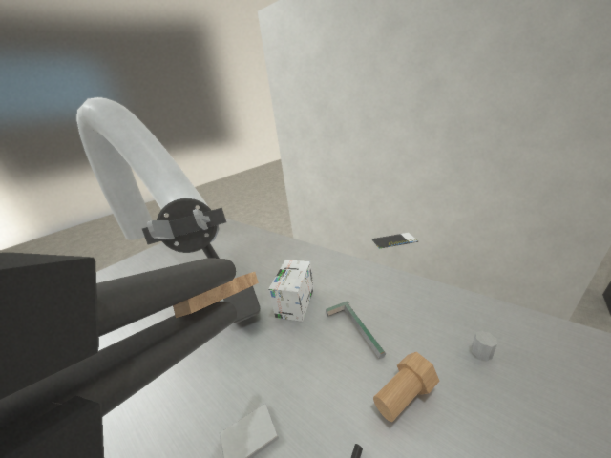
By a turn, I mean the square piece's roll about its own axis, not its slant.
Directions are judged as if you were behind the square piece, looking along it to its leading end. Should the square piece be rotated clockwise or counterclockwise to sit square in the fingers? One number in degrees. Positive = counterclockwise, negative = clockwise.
-19

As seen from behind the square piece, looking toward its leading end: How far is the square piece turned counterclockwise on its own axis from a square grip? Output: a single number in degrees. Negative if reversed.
19
